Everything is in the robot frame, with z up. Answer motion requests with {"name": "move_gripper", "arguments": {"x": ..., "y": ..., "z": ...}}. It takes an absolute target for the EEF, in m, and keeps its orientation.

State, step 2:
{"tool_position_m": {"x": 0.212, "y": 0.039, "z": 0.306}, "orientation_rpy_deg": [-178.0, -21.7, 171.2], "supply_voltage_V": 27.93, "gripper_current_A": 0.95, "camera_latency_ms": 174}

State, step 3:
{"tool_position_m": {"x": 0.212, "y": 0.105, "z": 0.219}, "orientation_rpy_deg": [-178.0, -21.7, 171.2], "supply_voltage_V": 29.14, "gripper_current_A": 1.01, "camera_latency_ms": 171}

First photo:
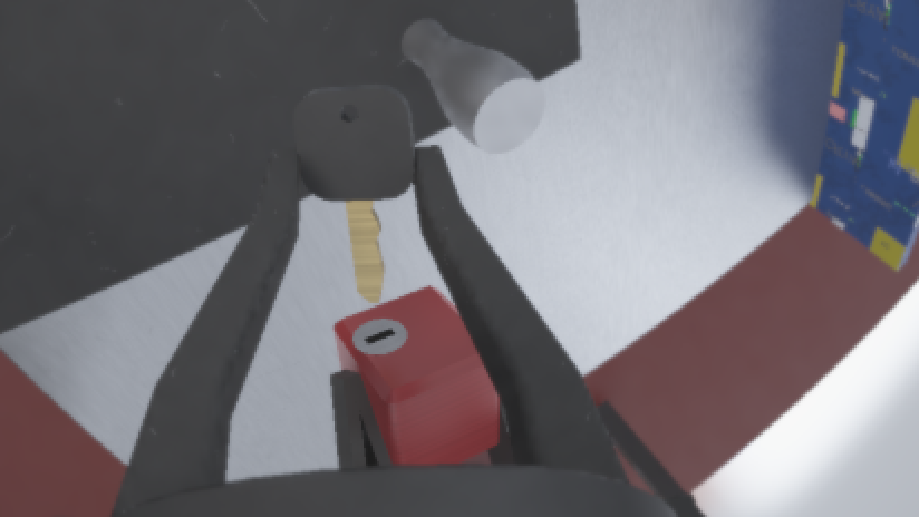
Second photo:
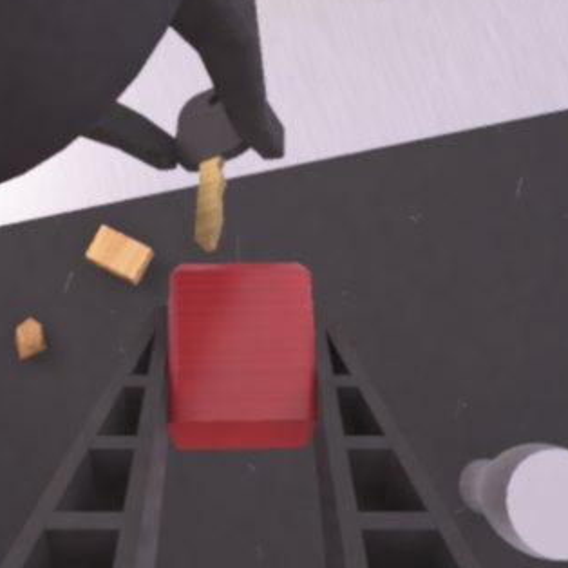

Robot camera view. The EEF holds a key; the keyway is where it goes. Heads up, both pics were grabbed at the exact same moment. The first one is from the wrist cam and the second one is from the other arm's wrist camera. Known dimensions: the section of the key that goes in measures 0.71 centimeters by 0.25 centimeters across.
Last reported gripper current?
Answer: 1.01 A
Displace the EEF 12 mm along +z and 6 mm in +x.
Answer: {"name": "move_gripper", "arguments": {"x": 0.218, "y": 0.105, "z": 0.231}}
